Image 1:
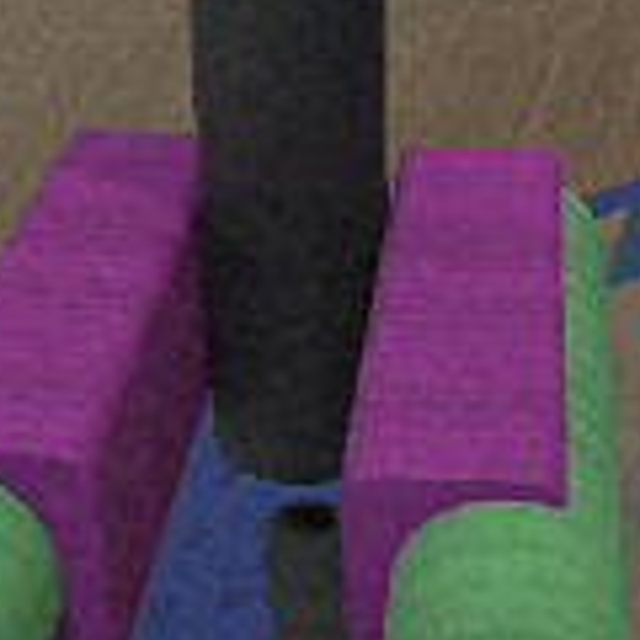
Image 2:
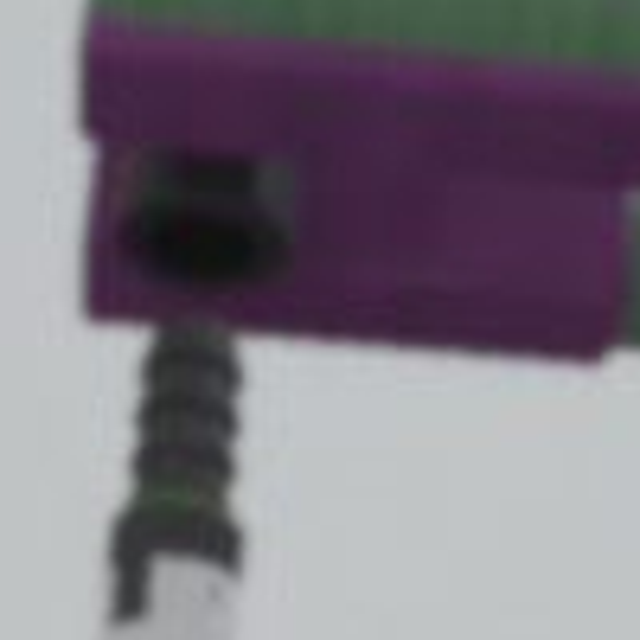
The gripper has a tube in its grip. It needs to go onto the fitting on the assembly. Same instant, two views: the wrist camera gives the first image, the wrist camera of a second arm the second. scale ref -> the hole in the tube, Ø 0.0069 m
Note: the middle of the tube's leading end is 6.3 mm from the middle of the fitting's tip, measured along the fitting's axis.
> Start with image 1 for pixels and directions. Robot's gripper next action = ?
It's lined up and straight, so push it straight on.
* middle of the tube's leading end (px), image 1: (303, 437)
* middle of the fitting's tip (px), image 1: (309, 521)
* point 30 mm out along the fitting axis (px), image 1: (291, 76)
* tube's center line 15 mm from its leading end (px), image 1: (293, 218)
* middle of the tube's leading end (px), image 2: (203, 247)
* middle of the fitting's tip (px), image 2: (194, 337)
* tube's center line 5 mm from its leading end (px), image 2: (209, 180)
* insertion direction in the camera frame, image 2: [-0.02, 0.87, -0.49]
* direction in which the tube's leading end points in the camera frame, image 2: [-0.03, 0.87, -0.48]
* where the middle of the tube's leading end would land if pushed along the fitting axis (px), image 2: (194, 336)
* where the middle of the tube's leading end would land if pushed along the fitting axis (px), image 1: (308, 521)
